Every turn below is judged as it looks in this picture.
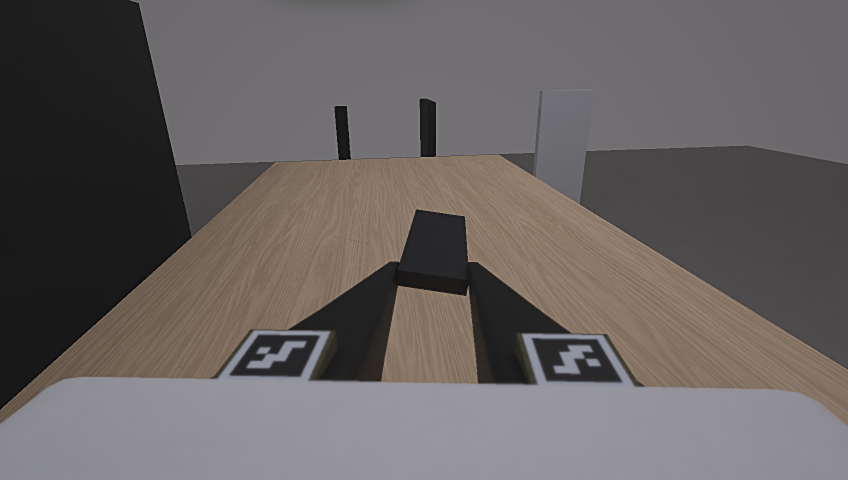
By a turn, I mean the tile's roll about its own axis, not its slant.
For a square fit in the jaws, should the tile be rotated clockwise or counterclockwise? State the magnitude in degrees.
8° counterclockwise
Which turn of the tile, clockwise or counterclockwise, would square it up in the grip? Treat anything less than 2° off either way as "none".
Counterclockwise
